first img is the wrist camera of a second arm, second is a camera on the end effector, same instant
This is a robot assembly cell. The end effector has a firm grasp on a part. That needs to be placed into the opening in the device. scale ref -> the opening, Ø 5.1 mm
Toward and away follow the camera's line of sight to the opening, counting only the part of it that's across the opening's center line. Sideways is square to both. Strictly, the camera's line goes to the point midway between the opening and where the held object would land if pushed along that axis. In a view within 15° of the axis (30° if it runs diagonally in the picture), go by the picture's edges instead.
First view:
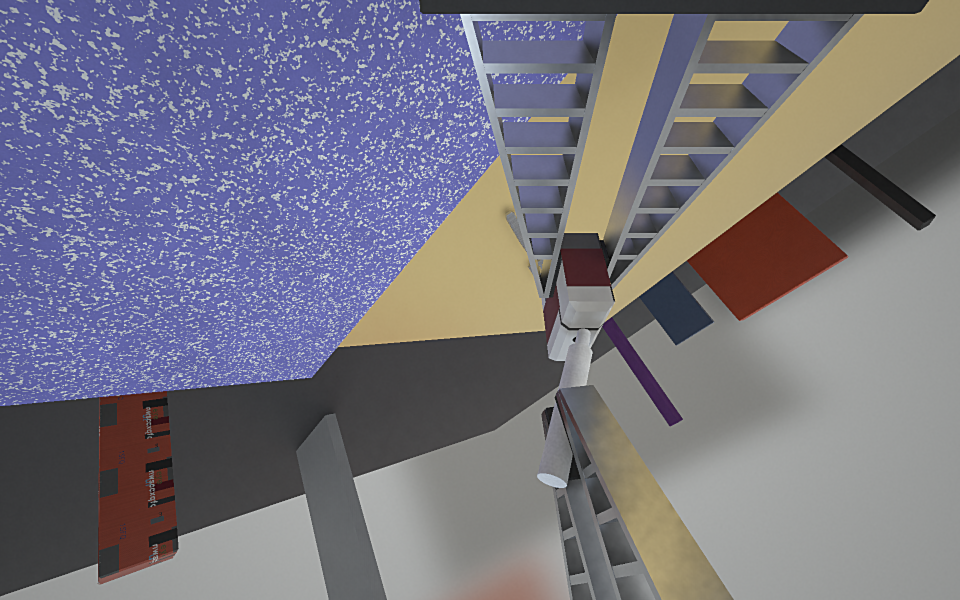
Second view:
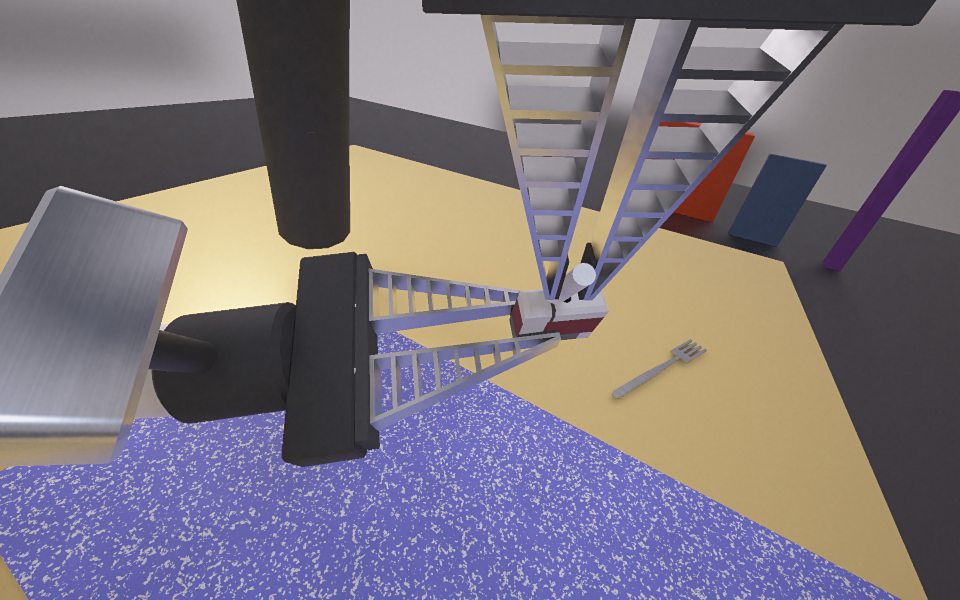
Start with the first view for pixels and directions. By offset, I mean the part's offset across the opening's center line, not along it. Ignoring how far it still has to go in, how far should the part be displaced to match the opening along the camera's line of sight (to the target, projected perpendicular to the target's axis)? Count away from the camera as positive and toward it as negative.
+7 mm

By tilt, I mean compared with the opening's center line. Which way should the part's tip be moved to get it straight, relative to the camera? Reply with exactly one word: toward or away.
toward

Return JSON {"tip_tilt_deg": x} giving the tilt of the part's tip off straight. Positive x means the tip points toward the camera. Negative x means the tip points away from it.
{"tip_tilt_deg": -13}

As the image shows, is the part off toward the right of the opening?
Yes

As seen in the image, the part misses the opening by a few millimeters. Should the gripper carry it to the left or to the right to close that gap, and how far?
To the left, 2 mm

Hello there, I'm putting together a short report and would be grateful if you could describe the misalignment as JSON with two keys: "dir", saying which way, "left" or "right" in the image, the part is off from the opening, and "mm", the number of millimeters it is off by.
{"dir": "right", "mm": 2}

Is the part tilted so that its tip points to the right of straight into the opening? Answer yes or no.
yes

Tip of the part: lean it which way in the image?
Left

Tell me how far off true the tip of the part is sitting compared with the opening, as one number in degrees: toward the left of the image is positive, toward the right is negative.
-17°
